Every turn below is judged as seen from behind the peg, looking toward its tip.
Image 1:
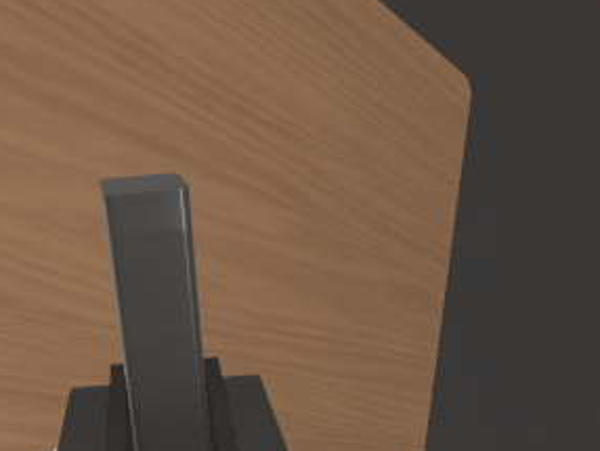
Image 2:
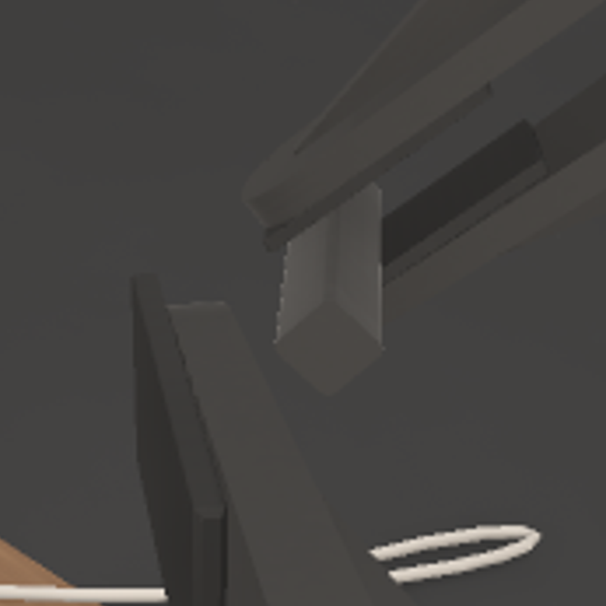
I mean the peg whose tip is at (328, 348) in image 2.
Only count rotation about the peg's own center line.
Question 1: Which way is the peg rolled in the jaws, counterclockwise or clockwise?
Clockwise
